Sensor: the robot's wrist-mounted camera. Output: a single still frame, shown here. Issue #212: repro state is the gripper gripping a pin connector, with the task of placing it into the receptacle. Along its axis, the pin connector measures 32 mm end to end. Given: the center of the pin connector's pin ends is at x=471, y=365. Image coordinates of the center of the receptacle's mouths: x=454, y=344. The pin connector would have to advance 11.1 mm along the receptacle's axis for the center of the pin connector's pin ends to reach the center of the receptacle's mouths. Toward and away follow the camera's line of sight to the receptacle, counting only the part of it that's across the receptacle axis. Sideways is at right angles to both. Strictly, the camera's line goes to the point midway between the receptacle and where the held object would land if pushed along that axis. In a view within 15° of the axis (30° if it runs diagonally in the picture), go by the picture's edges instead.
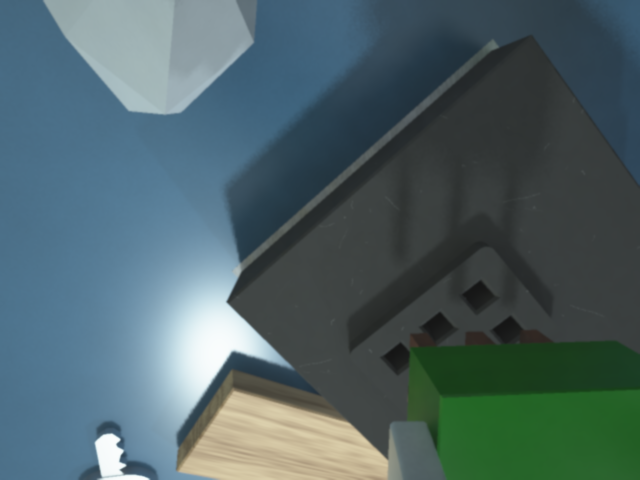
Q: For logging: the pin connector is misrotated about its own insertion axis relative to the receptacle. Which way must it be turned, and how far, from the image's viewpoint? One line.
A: counterclockwise 41.9 degrees
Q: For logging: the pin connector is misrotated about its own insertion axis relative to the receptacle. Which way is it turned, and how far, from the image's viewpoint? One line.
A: clockwise 41.9 degrees
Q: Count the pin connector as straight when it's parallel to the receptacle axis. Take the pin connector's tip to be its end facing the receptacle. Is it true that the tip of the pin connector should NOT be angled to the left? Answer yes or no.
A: yes
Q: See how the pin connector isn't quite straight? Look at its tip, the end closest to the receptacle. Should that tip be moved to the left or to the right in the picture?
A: Right
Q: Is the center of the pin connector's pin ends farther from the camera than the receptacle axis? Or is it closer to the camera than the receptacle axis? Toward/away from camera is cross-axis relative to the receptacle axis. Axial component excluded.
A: Closer
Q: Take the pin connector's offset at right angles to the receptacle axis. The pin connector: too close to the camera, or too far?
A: Too close
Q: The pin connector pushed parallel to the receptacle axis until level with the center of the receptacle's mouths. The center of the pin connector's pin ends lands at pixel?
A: x=456, y=340
